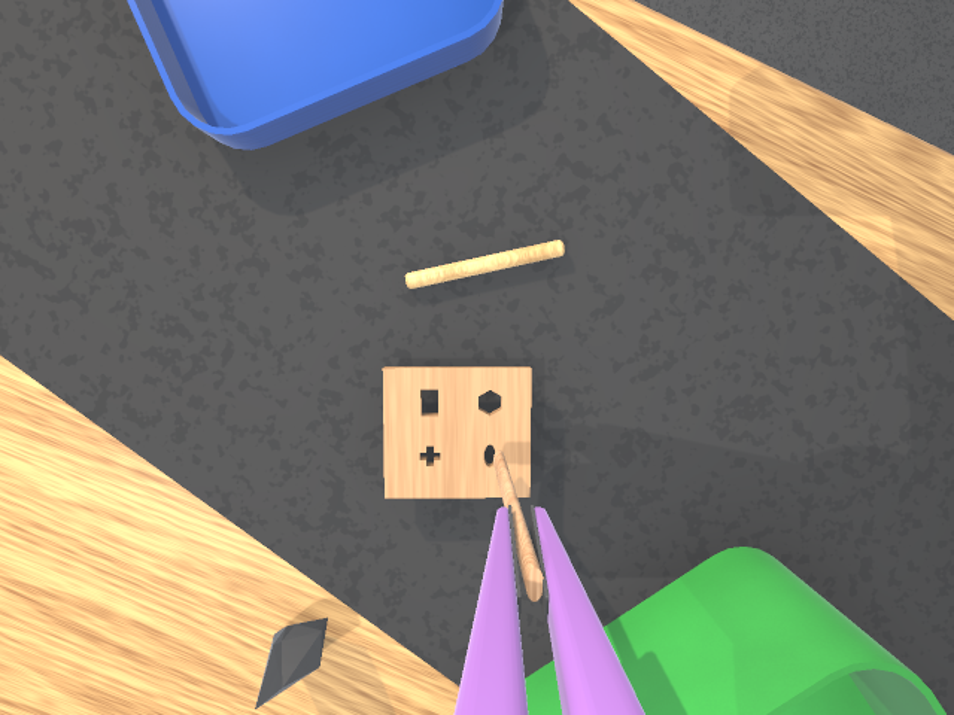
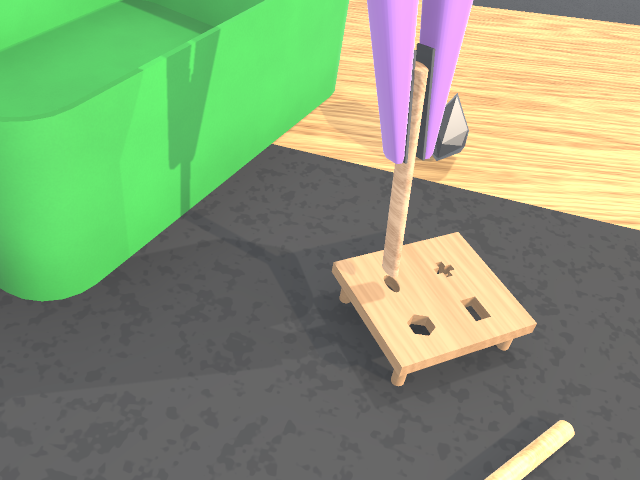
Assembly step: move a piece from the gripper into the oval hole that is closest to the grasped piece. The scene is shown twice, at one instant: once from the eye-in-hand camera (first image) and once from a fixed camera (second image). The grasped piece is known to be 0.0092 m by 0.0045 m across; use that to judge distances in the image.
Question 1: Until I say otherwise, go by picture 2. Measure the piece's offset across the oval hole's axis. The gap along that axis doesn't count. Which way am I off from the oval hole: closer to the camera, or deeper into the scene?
Closer to the camera.

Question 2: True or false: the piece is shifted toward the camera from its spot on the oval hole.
True

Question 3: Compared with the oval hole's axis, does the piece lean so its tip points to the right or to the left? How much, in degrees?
right, 6°

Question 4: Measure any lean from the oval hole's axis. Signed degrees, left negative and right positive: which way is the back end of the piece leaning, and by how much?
-6°

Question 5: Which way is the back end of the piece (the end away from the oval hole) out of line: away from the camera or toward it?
Away from the camera

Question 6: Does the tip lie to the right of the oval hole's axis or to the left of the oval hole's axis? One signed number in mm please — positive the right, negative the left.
-1.9

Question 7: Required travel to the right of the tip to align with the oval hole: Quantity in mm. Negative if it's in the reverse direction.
1.9
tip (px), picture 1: (499, 460)
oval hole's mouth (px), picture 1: (489, 456)
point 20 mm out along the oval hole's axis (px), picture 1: (492, 471)
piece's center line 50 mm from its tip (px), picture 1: (517, 523)
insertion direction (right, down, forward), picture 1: [-0.01, -0.09, 1.00]
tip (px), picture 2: (390, 269)
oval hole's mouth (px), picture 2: (391, 283)
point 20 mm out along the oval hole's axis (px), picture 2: (402, 245)
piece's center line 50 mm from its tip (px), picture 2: (405, 154)
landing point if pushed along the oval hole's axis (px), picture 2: (385, 286)
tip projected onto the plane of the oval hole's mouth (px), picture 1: (497, 454)
